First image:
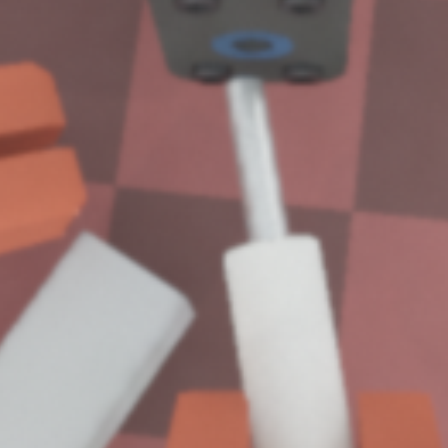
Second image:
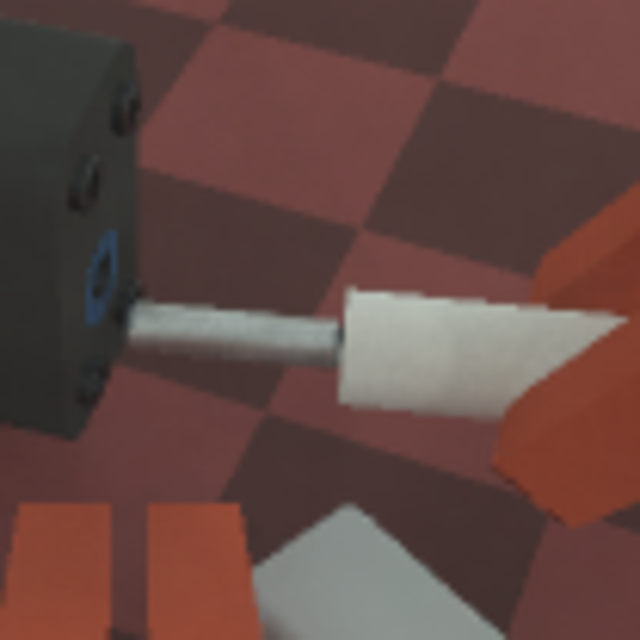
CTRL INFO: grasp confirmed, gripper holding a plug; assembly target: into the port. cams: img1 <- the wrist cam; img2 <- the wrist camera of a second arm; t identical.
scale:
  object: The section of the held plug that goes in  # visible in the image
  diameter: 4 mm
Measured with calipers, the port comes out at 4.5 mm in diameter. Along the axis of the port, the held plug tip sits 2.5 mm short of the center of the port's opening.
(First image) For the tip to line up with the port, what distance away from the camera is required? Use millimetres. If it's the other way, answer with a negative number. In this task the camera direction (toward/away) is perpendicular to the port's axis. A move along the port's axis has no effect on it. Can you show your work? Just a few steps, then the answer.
The first image: tip at (243, 79), port at (252, 45)
The second image: tip at (126, 324), port at (101, 277)
Let g be the gap along the axis, d the offset away from the first image's camera, and s the offset to the right in the first image
s ≈ -0.9 mm
In the first image it looks 3.6 mm out along the axis: 0.94 g + 0.33 d = 3.6
In the second image it looks 3.4 mm across the axis (down is positive): 0.73 d - 0.68 s = 3.4
Solving: g = 2.5 mm, d = 3.8 mm
=> -3.8
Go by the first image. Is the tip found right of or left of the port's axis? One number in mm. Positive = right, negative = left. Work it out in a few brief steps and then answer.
Tip at (243, 79), port at (252, 45)
Gap along the axis ≈ 2.5 mm
Pushed straight in, it lands at (243, 56)
Its miss has a component of 8.8 px left
Scale that way ≈ 9.77 px/mm
Offset = 8.8 / 9.77 = 0.9 mm
=> -0.9
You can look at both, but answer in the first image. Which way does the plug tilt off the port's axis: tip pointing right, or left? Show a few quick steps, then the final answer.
Tip at (243, 79)
30 mm back along its center line: (291, 370)
If it were straight, that would be at (236, 374)
The difference has a component of 54.4 px right
At about 10.33 px/mm, that's 54.4 / 10.33 = 5.3 mm
Its tail end leans asin(5.3 / 30) = 10° that way, so its tip points left
=> left
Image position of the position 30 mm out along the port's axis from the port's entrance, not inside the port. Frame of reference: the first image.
(246, 343)
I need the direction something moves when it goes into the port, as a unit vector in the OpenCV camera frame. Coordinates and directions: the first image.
[0.01, -0.95, 0.31]
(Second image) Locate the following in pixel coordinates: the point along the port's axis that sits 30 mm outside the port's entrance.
(460, 357)
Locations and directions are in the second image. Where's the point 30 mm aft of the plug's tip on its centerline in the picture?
(490, 361)
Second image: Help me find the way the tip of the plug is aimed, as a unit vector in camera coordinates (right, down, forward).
[-0.99, -0.08, 0.12]
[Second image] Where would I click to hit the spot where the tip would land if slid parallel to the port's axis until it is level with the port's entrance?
(98, 318)
